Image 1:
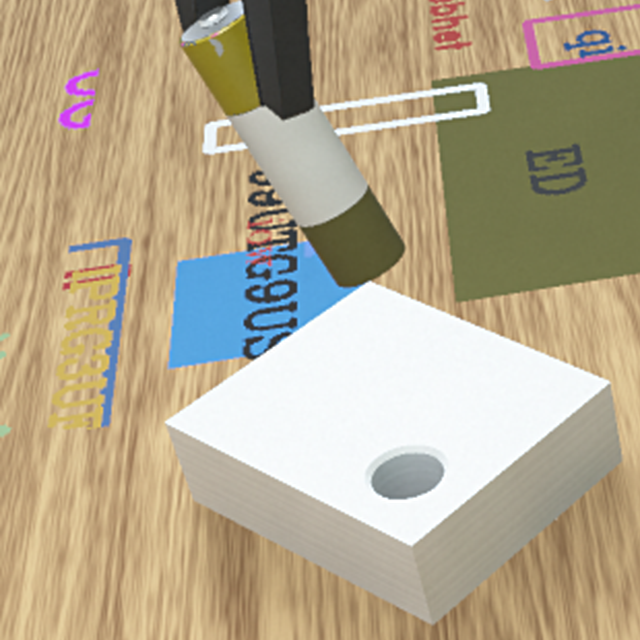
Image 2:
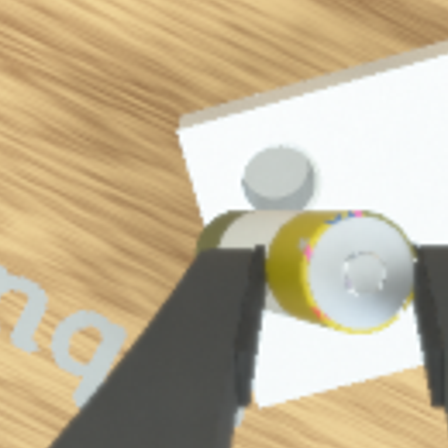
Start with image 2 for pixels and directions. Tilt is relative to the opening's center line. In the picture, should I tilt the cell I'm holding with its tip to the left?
No
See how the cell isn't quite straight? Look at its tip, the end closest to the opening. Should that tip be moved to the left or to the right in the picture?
Right
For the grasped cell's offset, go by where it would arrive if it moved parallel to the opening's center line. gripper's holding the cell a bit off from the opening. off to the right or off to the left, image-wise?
to the left
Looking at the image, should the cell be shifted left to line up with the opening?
No
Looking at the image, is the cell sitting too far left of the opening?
Yes
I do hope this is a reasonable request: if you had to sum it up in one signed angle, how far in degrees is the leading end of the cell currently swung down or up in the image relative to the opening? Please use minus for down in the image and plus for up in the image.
-12°
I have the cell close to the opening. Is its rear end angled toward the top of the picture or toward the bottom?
Top
